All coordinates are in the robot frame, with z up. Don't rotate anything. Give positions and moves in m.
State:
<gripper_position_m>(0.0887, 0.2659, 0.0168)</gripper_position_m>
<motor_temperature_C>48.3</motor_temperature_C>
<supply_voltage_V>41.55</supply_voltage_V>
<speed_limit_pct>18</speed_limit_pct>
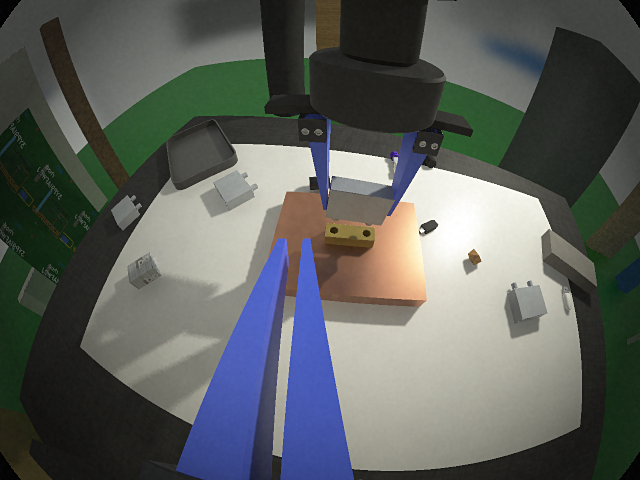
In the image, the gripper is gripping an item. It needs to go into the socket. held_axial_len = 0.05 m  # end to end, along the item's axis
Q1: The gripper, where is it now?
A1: (0.0887, 0.2659, 0.0168)
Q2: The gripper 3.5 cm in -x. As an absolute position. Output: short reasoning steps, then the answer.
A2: Now at (0.0887, 0.2659, 0.0168)
Move by (-0.0350, 0.0000, 0.0000)
x: 0.0887 - 0.0350 = 0.0537
y: 0.2659 + 0.0000 = 0.2659
z: 0.0168 + 0.0000 = 0.0168
Final answer: (0.0537, 0.2659, 0.0168)
